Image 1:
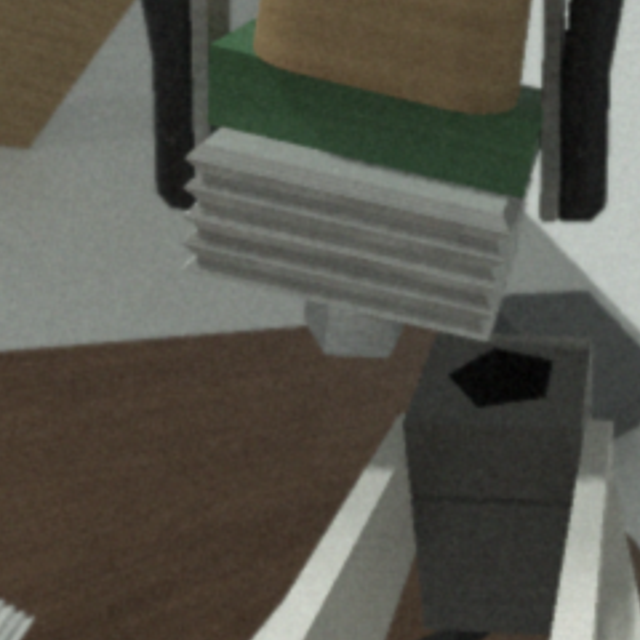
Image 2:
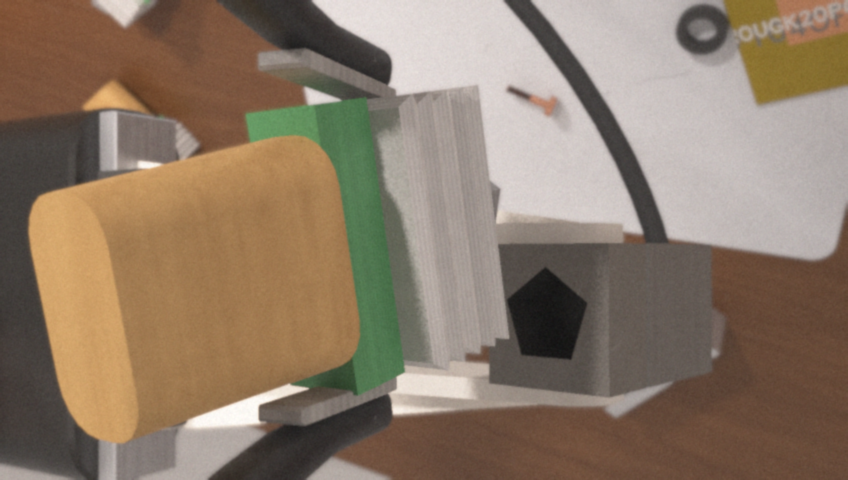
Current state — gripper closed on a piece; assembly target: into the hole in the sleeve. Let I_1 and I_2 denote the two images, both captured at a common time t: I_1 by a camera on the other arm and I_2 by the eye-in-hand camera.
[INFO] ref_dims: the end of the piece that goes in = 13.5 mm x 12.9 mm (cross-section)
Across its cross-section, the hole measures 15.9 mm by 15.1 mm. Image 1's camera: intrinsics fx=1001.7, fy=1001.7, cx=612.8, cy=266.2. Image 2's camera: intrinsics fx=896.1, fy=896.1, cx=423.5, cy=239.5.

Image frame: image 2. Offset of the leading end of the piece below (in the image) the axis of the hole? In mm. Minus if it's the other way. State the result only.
-18.9
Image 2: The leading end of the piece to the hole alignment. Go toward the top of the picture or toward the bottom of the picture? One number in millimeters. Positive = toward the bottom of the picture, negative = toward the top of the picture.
18.9
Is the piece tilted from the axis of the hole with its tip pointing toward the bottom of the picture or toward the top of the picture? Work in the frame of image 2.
up
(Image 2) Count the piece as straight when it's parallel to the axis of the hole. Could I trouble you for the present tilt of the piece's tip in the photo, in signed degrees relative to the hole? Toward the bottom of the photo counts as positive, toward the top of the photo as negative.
-12.5°
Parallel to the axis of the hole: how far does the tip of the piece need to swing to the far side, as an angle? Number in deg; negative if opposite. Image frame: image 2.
-0.8
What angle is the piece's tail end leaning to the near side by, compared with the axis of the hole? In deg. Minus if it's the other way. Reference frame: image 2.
0.8
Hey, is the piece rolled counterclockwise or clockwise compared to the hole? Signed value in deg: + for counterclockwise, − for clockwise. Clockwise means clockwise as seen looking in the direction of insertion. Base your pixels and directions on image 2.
-0.7
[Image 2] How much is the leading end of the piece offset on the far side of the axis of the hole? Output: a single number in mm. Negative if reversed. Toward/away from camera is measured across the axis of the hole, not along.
6.9
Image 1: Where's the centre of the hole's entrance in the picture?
[503, 376]
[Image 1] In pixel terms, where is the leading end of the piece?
[355, 333]
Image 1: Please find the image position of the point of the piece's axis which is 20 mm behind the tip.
[373, 201]
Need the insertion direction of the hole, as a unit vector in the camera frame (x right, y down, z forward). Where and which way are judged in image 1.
[-0.01, 0.88, 0.47]
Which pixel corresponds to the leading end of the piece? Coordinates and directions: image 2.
[469, 202]
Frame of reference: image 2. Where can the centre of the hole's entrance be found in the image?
[545, 316]
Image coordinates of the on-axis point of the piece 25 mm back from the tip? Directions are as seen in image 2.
[365, 234]
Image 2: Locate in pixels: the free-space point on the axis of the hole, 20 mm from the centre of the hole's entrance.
[471, 324]
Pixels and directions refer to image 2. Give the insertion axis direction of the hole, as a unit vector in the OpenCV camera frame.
[0.65, 0.01, 0.76]
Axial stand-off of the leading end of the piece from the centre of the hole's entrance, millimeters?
11.1 mm
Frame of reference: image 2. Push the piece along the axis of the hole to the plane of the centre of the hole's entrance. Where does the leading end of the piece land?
[509, 205]
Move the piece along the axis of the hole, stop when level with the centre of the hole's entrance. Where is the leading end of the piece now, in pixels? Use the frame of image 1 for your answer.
[363, 400]
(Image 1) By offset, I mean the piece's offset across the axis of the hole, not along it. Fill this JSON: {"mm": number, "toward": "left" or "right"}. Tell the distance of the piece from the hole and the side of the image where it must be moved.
{"mm": 19.9, "toward": "right"}
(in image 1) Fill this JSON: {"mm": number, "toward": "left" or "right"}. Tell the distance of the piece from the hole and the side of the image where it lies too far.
{"mm": 19.9, "toward": "left"}
